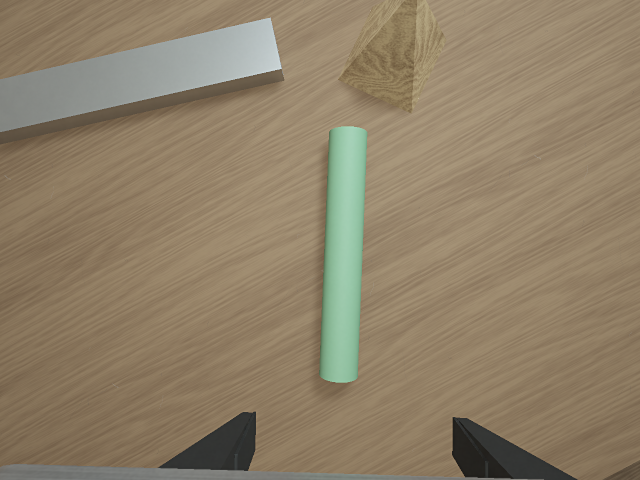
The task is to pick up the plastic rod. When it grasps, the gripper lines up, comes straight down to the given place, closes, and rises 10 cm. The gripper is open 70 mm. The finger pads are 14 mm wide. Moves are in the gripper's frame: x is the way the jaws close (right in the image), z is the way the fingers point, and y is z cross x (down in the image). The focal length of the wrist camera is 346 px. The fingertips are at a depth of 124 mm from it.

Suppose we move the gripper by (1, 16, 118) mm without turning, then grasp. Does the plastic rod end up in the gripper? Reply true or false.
true

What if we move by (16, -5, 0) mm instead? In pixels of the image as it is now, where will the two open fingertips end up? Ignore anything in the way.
(301, 417) and (498, 422)

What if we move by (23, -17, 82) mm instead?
(322, 329) and (441, 331)

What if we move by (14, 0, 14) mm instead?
(297, 412) and (473, 417)

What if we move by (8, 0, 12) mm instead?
(283, 414) and (462, 419)

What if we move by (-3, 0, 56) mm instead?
(271, 373) and (407, 376)
